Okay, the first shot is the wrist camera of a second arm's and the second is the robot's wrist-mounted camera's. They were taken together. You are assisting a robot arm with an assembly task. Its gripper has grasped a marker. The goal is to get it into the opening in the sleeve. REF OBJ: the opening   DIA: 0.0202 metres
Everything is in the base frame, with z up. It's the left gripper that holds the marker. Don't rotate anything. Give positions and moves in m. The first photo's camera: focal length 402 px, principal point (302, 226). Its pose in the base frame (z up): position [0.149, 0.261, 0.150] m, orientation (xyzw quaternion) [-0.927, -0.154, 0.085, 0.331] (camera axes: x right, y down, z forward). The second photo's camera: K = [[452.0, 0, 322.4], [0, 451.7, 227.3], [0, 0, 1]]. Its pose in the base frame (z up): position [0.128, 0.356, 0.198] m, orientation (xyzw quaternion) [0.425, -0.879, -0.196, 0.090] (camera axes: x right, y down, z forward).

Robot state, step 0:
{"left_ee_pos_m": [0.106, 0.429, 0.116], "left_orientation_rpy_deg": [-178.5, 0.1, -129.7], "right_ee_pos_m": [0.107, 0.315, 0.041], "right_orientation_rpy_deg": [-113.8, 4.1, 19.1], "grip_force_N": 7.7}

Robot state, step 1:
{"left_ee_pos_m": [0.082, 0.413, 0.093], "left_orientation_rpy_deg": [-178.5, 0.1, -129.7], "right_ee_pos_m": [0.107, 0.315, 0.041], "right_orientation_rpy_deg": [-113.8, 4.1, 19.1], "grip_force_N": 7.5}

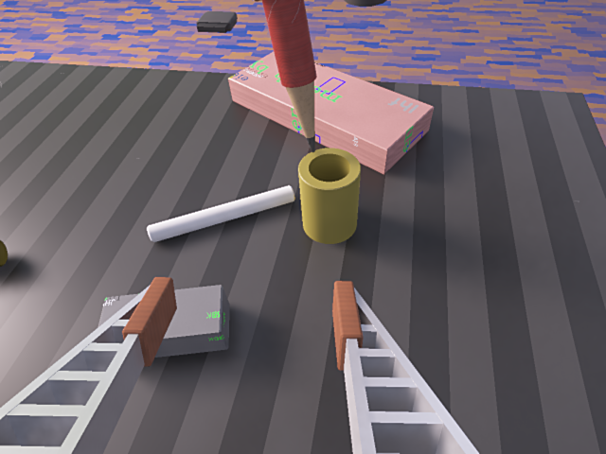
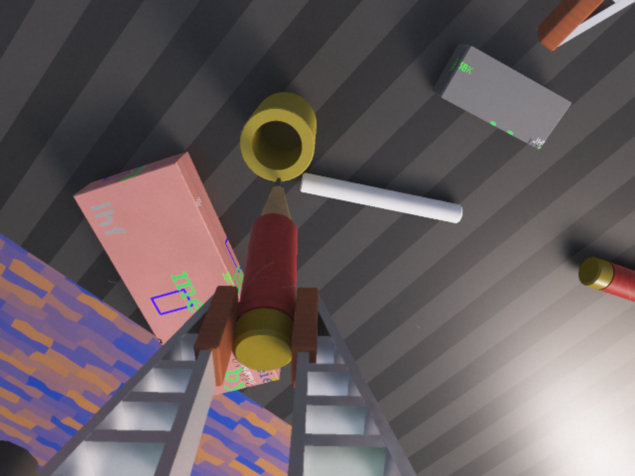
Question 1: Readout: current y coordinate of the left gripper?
0.413
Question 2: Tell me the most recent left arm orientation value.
[-178.5, 0.1, -129.7]
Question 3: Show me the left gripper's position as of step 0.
[0.106, 0.429, 0.116]
